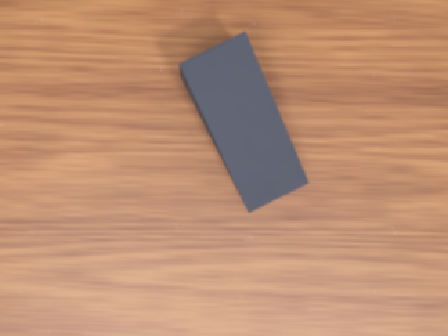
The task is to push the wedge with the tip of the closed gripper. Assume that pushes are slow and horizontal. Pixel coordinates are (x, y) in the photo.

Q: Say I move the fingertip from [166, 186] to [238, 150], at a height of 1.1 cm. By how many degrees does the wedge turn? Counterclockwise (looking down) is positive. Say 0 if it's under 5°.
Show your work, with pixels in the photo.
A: In the photo, it goes mostly right.
The center of mass is at [235, 106].
The push's line passes below the center of mass.
Pushing right, below the center of mass, turns it counterclockwise.
Answer: 20
